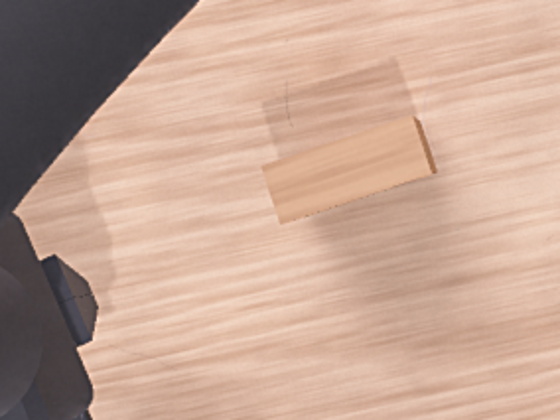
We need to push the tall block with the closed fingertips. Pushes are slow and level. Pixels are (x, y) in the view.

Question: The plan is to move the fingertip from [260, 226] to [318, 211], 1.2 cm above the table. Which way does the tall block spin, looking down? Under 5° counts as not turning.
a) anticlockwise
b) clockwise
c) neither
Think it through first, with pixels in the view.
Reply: In the view, it goes mostly right.
The center of mass is at [356, 169]. Projected to the push's height, it's at [362, 169].
The push's line passes below the center of mass.
Pushing right, below the center of mass, turns it counterclockwise.
Answer: a
